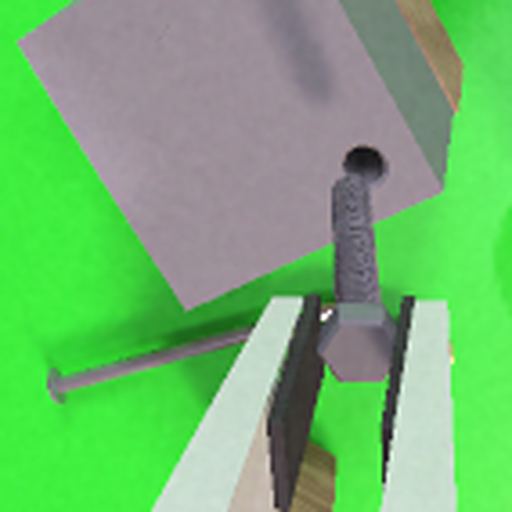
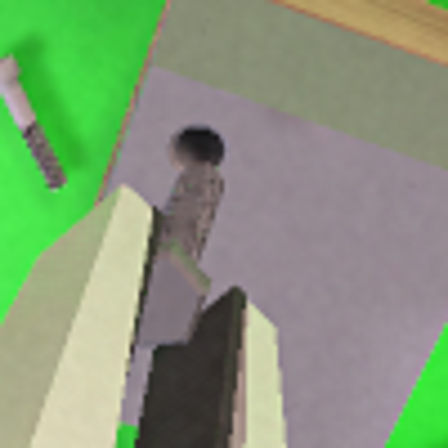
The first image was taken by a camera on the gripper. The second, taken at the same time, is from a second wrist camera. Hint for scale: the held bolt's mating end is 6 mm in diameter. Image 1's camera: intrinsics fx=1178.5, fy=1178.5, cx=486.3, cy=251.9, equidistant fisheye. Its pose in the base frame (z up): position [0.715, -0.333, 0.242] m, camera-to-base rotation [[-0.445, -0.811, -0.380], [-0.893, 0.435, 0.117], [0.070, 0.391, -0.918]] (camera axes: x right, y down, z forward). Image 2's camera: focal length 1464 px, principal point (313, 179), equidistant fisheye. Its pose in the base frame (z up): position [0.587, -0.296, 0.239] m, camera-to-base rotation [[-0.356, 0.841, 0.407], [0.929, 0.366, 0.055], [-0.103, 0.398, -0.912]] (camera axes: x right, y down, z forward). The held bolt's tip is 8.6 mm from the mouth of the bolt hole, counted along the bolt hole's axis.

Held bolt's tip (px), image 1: (351, 191)
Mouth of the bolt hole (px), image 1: (363, 167)
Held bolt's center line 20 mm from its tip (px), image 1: (355, 261)
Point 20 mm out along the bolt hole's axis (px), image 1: (347, 219)
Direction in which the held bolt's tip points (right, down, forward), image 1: [-0.13, -0.51, 0.85]
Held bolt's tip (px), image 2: (200, 184)
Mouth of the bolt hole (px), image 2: (199, 152)
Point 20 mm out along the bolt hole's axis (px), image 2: (184, 224)
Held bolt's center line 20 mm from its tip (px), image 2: (180, 234)
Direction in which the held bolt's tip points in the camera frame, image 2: [0.04, -0.27, 0.96]
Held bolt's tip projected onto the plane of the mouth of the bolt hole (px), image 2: (206, 155)
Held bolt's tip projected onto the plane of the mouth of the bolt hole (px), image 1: (357, 169)
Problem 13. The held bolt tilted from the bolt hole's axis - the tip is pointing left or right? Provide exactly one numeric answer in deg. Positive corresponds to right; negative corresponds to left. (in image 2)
3
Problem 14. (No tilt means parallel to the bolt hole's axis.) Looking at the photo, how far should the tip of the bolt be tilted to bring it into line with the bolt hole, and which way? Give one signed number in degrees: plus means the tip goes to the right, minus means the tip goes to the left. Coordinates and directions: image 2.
-3°
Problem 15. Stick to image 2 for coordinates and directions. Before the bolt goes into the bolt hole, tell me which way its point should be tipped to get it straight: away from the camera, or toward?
Toward
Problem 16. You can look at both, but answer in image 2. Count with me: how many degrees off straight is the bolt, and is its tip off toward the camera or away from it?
9 degrees, away from the camera.
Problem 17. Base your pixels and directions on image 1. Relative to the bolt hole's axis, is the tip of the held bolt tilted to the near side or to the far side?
Near side
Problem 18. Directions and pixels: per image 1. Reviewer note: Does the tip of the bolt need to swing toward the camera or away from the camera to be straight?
The tip needs to swing 3° away from the camera.
